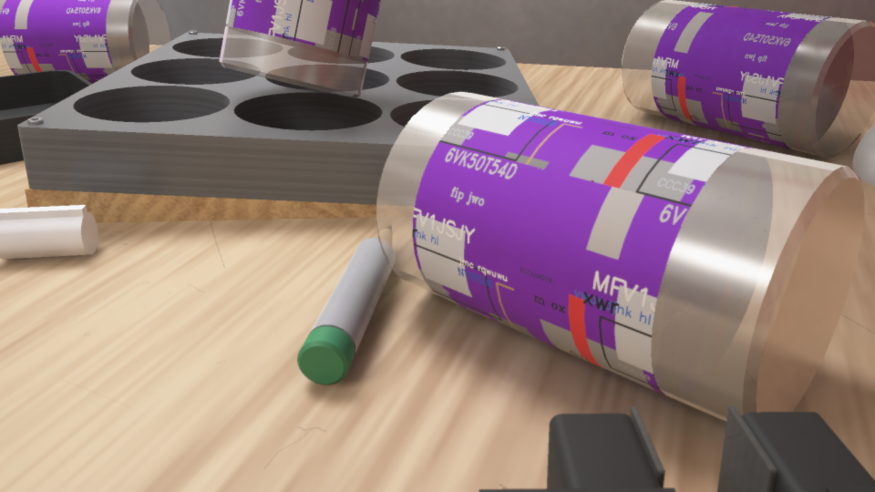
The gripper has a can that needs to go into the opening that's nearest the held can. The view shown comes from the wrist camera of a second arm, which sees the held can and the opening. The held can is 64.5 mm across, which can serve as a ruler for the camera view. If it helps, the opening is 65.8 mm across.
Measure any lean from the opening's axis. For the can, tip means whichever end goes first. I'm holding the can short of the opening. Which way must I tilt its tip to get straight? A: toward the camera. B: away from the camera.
B
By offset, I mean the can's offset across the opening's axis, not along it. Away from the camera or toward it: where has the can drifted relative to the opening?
Away from it
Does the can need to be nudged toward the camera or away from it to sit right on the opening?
Toward it
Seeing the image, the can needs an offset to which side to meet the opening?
The right
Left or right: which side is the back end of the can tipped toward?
Right
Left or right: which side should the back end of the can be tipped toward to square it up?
Left
